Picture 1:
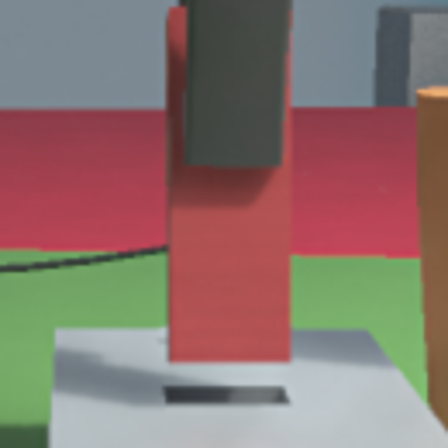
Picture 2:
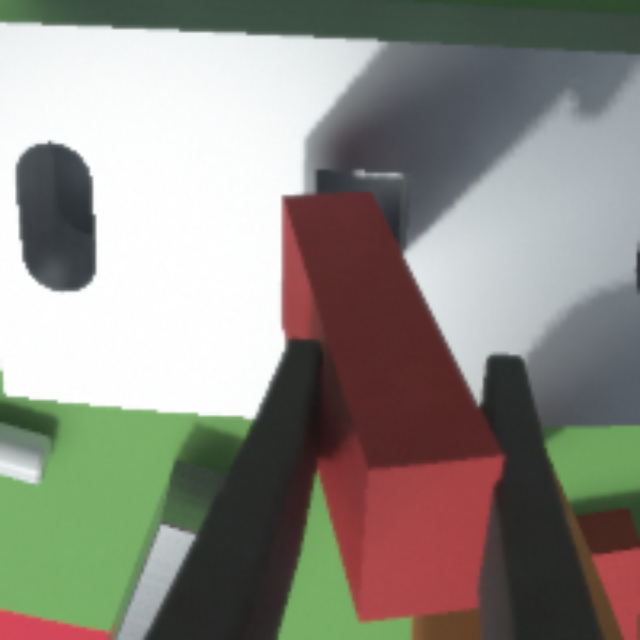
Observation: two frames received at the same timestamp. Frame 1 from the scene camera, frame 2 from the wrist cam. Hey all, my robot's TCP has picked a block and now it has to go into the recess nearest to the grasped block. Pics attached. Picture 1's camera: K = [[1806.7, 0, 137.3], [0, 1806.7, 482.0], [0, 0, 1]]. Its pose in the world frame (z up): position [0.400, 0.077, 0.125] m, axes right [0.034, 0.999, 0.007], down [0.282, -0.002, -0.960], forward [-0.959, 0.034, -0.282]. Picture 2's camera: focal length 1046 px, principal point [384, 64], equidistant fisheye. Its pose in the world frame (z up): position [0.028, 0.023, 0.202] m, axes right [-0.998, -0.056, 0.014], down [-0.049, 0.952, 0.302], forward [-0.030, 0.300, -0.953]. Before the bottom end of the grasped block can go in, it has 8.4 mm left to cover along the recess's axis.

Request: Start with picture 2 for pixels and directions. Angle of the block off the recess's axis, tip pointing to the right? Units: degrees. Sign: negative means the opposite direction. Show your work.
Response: Tip at [324, 258]
50 mm back along its center line: [387, 434]
If it were straight, that would be at [311, 438]
The difference has a component of 76.4 px to the right
At about 7.69 px/mm, that's 76.4 / 7.69 = 9.9 mm
Its rear end leans asin(9.9 / 50) = 11° that way, so its tip points to the left
Answer: -11

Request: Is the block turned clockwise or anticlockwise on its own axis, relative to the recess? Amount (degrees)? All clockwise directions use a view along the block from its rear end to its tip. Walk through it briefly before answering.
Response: Across its tip, its midline runs from [281, 260] to [368, 256]
Matched to the recess, that would run from [281, 260] to [368, 256]
So it's rolled about 0°
Answer: 0°

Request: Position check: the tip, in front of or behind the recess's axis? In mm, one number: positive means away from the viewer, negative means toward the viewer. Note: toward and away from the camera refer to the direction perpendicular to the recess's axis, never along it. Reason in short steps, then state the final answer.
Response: Picture 2: tip at [324, 258], recess at [359, 239]
Picture 1: tip at [228, 362], recess at [225, 394]
Let g be the gap along the axis, d the offset away from picture 2's camera, and s the offset to the right in picture 2
s ≈ -5.9 mm
In picture 2 it looks 3.5 mm out along the axis: 0.46 g + 0.89 d + 0.03 s = 3.5
In picture 1 it looks 6.8 mm out along the axis: 0.97 g + 0.02 d + 0.23 s = 6.8
Solving: g = 8.4 mm, d = -0.2 mm
Answer: -0.2
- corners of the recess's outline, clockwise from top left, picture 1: [162, 385], [283, 385], [291, 404], [166, 404]
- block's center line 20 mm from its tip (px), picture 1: [227, 266]
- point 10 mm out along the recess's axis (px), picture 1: [226, 348]
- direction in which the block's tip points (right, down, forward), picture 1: [0.01, 1.00, 0.09]
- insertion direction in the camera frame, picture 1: [-0.01, 0.96, 0.28]
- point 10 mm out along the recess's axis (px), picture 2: [359, 265]
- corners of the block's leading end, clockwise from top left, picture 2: [282, 194], [371, 191], [364, 317], [280, 322]
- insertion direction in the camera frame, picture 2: [-0.01, -0.30, 0.95]
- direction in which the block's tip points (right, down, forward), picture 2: [-0.21, -0.30, 0.93]
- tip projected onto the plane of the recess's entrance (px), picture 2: [326, 236]
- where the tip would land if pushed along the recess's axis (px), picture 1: [227, 401]

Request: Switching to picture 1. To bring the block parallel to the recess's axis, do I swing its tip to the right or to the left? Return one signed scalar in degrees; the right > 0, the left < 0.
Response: -1

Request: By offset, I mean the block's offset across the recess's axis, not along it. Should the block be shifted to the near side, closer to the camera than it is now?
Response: No

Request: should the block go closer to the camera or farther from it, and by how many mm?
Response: farther from the camera, 5.9 mm
